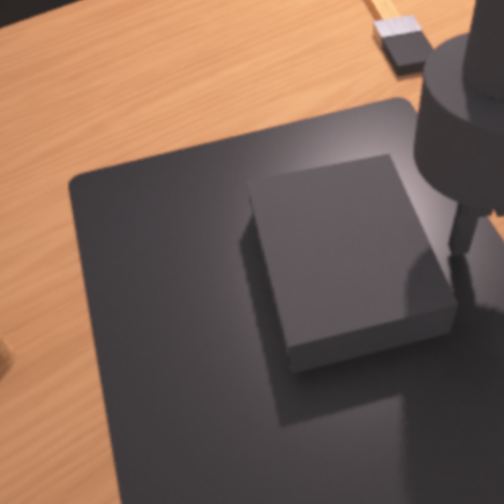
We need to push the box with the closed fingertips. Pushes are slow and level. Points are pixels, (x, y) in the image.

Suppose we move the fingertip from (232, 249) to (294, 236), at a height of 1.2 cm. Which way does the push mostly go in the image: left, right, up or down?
right

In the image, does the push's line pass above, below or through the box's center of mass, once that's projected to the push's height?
Above it

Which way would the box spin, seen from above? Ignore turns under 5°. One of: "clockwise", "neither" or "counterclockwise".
clockwise
